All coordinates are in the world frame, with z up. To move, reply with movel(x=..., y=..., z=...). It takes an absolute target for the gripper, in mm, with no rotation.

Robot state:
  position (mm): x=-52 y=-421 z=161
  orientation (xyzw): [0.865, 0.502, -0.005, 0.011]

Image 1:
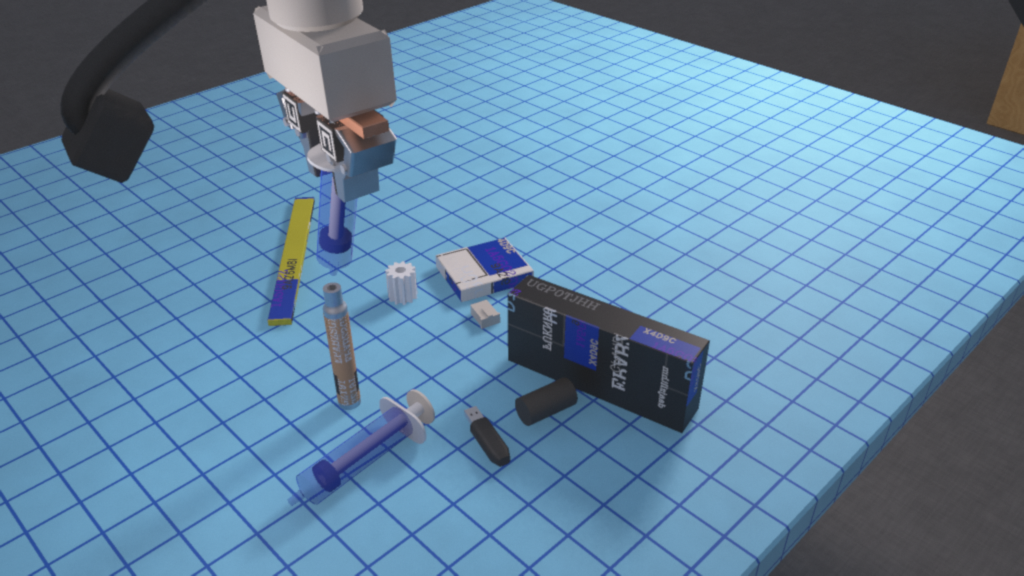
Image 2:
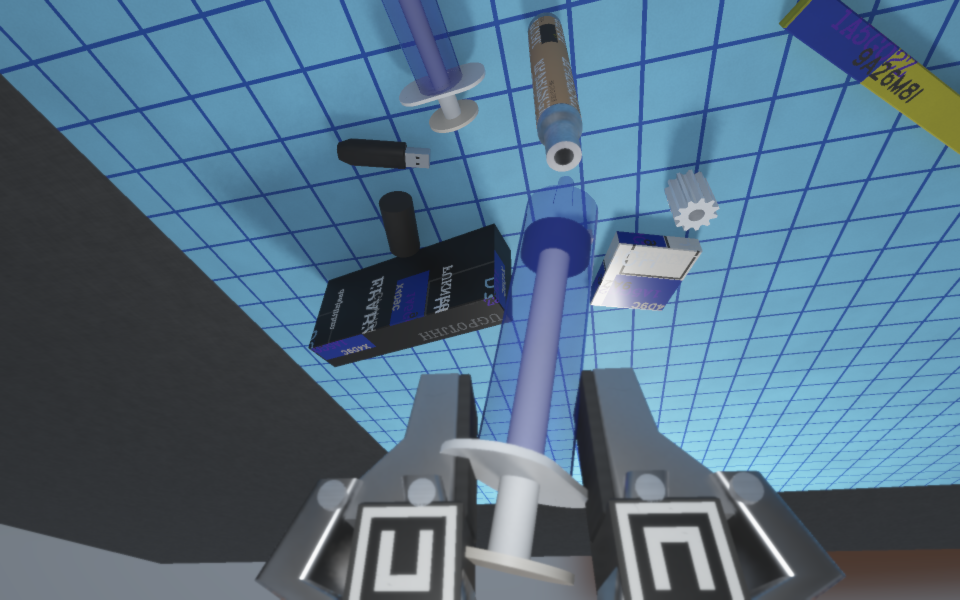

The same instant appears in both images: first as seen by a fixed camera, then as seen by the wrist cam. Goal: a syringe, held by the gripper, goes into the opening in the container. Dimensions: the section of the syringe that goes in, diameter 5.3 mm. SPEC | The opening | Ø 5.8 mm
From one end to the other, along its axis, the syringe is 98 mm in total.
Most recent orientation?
[0.865, 0.502, -0.005, 0.011]

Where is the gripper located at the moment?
x=-52 y=-421 z=161

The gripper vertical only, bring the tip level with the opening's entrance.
movel(x=-52, y=-421, z=152)
